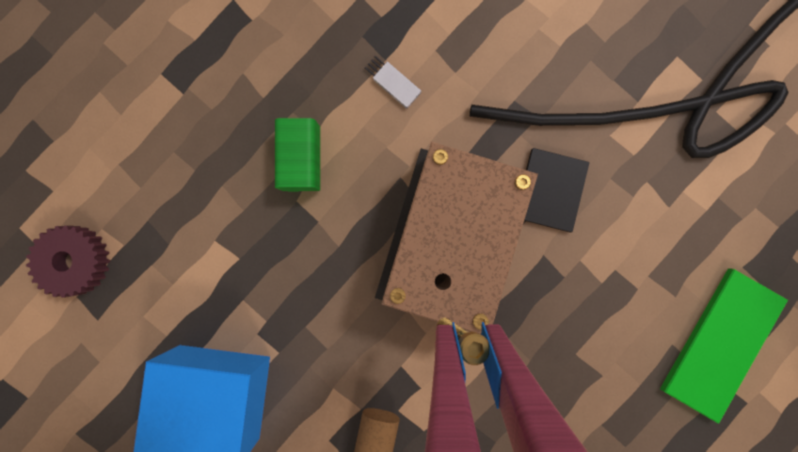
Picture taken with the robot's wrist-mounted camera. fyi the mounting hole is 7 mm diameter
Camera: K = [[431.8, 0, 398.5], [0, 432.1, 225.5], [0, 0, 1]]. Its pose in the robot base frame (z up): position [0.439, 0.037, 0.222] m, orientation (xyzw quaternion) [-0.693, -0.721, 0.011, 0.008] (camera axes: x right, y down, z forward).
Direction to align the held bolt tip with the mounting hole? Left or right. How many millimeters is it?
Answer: 0.7 mm right
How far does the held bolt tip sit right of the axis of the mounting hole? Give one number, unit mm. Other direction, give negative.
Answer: -0.7
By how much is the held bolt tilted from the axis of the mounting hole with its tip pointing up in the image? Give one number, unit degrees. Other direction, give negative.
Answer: -1
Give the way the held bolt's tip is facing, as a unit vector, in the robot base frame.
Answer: [0.02, -0.14, -0.99]
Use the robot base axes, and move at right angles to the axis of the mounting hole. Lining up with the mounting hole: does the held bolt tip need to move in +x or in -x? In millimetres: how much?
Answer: 15.6 mm -x
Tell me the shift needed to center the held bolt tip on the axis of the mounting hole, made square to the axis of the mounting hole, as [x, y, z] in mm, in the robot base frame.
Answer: [-15.6, 0.1, 0.0]
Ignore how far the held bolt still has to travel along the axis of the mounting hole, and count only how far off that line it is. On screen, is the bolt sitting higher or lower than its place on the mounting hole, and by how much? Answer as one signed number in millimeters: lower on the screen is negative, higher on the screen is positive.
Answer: -15.6 mm
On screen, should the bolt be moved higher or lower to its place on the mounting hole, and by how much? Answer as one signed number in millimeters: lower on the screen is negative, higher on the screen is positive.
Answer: +15.6 mm
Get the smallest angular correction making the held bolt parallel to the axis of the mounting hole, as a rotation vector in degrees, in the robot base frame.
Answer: [8, 1, 0]
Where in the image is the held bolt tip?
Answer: (444, 325)
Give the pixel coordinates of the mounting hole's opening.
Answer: (442, 281)
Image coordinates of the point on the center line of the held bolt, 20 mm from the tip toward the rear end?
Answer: (458, 336)
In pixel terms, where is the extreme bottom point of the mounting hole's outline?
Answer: (442, 290)
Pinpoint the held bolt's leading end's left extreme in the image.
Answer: (436, 325)
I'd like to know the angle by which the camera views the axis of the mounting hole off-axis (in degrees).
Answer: 8
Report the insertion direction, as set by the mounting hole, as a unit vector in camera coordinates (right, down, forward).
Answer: [0.00, 0.03, 1.00]
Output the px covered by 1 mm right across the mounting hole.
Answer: 2.4
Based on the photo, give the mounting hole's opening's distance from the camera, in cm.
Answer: 18.1 cm
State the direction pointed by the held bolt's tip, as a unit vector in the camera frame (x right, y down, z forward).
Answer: [-0.13, 0.04, 0.99]
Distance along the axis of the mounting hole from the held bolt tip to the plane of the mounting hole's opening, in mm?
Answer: Hard to tell when looking along the axis: about 6 to 25 mm. A look from the side would help.
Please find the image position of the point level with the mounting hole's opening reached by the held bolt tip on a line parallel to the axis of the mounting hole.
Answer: (441, 319)
